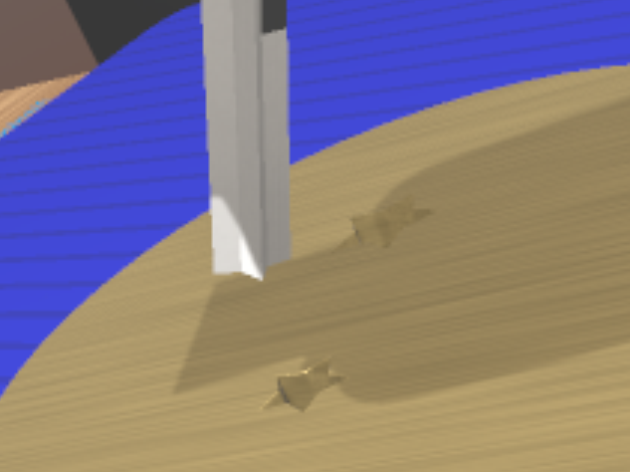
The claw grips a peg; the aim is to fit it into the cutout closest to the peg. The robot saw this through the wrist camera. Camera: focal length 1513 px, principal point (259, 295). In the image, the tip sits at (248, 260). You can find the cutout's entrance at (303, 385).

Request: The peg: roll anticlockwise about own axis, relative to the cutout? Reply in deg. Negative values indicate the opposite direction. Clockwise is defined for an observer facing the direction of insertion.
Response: 20
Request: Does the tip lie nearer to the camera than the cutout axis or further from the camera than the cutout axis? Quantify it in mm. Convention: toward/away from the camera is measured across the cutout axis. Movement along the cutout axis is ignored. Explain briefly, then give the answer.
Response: Tip at (248, 260), cutout at (303, 385)
Gap along the axis ≈ 16.5 mm
Pushed straight in, it lands at (312, 393)
Its miss has a component of 10.9 px nearer to the camera
Scale that way ≈ 4.38 px/mm
Offset = 10.9 / 4.38 = 2.5 mm
Final answer: nearer, 2.5 mm
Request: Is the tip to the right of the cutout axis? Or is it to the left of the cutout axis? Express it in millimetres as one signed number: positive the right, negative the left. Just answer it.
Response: 0.6
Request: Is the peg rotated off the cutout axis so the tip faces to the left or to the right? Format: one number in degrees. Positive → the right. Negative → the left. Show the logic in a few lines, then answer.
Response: Tip at (248, 260)
20 mm back along its center line: (242, 73)
If it were straight, that would be at (162, 82)
The difference has a component of 75.2 px to the right
At about 10.72 px/mm, that's 75.2 / 10.72 = 7.0 mm
Its rear end leans asin(7.0 / 20) = 20° that way, so its tip points to the left
Final answer: -20
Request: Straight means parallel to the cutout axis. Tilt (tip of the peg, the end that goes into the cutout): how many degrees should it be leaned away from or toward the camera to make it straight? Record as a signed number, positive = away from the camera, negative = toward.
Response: -11°
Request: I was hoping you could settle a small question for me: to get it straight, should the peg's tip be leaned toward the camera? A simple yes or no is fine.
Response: Yes
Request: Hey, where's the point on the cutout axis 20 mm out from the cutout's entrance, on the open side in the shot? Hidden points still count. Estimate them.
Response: (224, 225)
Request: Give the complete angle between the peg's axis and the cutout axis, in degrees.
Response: 23°
